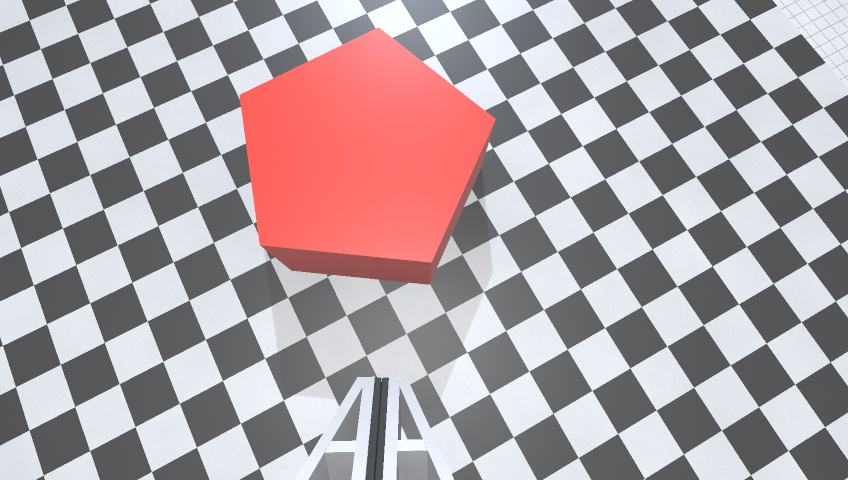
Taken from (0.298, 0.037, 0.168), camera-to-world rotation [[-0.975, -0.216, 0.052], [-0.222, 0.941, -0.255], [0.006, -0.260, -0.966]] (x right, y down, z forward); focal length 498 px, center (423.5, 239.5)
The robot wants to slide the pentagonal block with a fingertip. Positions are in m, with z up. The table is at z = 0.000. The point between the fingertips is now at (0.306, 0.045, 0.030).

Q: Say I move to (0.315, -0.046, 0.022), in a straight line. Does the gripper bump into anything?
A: Yes.

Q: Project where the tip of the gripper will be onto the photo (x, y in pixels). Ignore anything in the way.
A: (427, 106)
